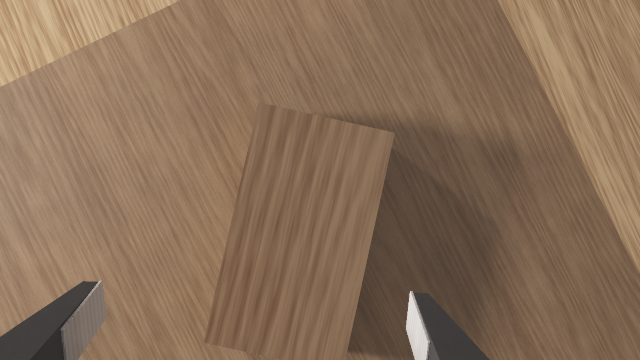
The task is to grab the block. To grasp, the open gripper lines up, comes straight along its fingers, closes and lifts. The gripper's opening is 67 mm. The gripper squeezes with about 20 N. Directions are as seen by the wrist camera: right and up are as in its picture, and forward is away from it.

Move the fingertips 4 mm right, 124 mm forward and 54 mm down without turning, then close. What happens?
It slips out as the fingers close.

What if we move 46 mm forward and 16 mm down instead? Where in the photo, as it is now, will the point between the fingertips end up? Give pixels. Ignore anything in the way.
(275, 320)

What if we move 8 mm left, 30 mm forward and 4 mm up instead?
(240, 265)

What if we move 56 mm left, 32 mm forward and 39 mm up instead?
(75, 141)

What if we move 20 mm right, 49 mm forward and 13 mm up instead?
(338, 225)
